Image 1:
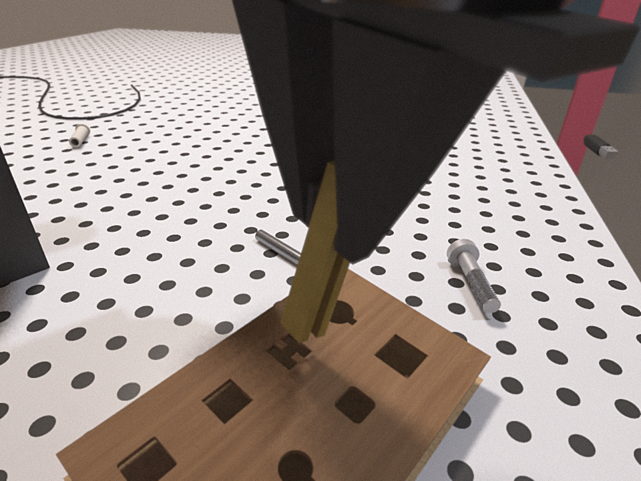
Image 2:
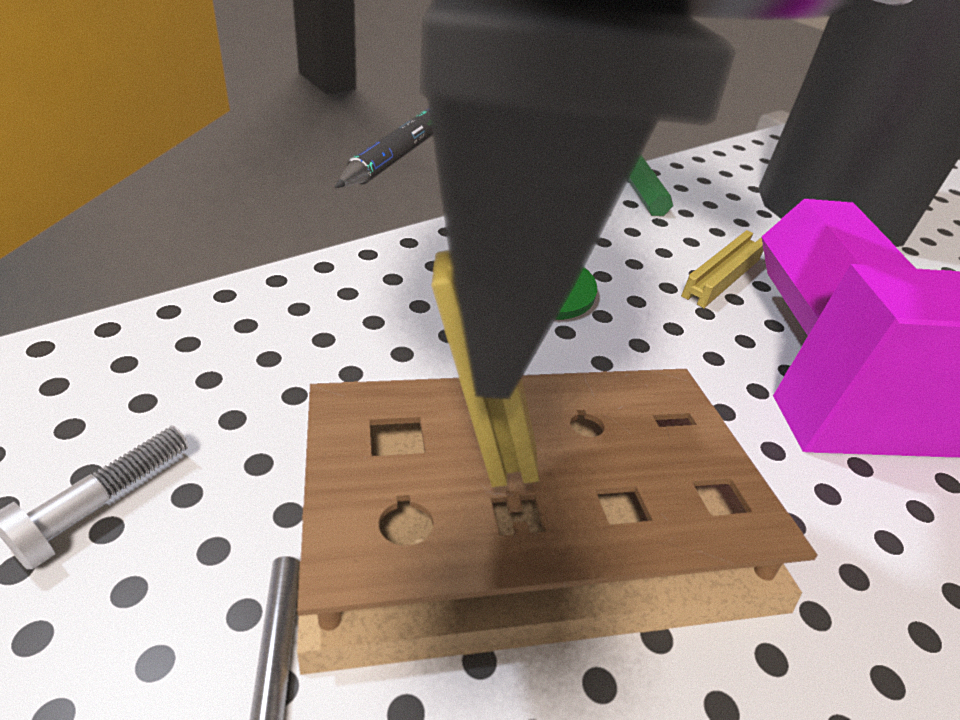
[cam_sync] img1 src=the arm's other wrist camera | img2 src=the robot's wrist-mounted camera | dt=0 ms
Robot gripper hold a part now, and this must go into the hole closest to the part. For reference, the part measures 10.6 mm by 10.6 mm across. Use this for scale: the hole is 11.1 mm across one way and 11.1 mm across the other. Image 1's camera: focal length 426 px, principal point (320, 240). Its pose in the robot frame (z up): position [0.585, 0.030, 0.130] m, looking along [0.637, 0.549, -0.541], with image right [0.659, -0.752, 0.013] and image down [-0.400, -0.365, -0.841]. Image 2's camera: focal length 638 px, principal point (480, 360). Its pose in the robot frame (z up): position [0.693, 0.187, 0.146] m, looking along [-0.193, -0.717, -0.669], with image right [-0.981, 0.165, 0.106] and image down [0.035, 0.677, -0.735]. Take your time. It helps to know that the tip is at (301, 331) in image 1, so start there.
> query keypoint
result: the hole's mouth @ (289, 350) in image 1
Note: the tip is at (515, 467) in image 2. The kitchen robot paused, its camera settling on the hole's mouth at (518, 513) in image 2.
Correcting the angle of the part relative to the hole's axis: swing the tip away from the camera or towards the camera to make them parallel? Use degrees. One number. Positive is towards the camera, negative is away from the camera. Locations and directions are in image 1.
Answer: -13

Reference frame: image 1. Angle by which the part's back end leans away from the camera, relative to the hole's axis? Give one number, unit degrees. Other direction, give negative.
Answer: +13

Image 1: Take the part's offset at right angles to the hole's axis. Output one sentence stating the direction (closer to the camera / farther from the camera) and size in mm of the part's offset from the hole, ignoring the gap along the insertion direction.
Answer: The part is 1.2 mm closer to the camera.

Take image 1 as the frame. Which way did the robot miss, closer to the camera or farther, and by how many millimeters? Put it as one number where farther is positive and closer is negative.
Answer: -1.2 mm

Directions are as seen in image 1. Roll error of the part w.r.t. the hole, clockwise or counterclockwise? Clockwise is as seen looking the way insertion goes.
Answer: clockwise

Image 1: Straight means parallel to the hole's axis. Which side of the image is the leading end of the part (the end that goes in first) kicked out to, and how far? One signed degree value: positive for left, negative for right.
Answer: 11°

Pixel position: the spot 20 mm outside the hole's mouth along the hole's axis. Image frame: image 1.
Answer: (292, 309)

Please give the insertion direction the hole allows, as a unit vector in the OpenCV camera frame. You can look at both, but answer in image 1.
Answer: [-0.09, 0.80, 0.59]

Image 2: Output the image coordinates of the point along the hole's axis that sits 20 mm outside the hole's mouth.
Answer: (529, 453)

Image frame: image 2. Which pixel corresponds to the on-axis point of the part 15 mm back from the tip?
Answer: (503, 422)

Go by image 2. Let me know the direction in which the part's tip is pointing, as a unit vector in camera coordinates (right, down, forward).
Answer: [0.20, 0.75, 0.62]

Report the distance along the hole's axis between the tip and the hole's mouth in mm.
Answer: 11.9 mm

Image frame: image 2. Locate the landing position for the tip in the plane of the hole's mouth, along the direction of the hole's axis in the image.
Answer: (509, 502)

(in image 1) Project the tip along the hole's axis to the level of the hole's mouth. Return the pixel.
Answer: (299, 354)

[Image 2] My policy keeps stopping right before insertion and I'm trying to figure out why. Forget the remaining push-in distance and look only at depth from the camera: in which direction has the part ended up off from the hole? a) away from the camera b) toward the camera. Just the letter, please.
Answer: a

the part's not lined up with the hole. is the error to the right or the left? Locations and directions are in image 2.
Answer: to the left
